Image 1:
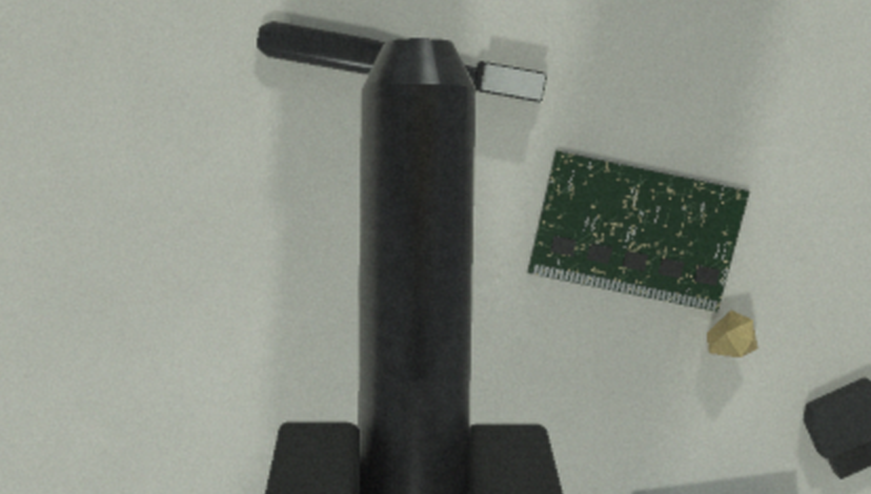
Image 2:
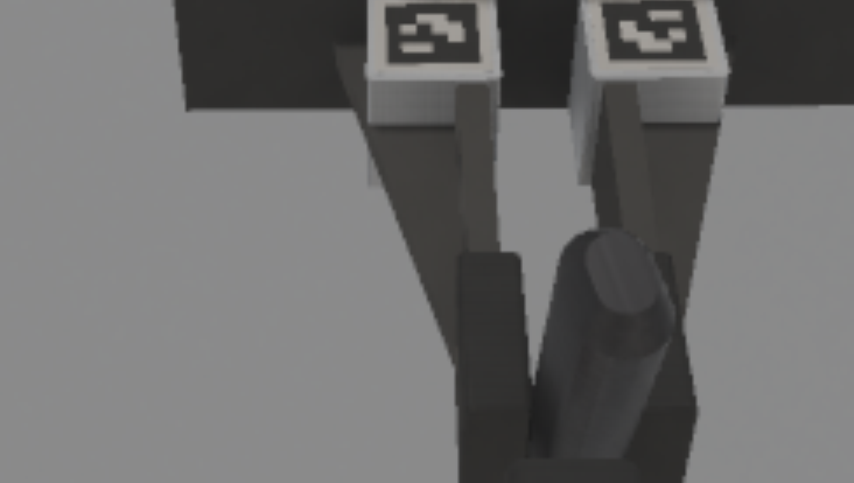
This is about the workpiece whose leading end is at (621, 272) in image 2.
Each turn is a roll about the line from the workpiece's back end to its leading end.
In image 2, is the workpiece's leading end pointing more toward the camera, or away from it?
toward

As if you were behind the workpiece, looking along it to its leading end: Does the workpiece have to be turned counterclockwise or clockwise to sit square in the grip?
counterclockwise

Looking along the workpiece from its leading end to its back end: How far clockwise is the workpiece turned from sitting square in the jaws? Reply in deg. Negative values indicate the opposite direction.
-15.5

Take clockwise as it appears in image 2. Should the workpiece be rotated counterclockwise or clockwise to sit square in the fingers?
clockwise
